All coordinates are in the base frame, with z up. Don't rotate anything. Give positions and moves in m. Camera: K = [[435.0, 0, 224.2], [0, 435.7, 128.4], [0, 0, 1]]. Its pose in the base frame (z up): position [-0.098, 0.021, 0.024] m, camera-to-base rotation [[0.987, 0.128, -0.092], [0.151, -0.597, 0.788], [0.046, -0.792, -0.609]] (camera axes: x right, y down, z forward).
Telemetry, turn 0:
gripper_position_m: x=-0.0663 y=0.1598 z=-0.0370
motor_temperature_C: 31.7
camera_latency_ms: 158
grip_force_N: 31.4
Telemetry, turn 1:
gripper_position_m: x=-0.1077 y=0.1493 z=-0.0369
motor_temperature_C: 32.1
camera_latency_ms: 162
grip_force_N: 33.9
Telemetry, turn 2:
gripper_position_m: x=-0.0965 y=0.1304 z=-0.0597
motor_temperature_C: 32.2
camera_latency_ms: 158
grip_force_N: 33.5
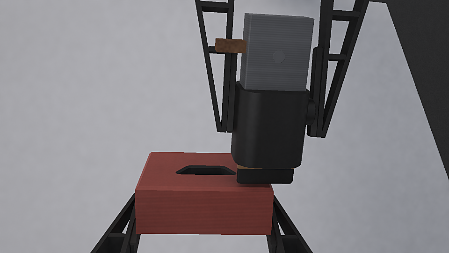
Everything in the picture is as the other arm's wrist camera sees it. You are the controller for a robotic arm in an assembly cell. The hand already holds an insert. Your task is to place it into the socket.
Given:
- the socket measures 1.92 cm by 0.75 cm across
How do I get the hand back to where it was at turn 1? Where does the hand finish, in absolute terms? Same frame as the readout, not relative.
x=-0.1077 y=0.1493 z=-0.0369

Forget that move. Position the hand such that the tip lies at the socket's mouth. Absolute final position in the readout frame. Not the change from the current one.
x=-0.1161 y=0.1361 z=-0.0643
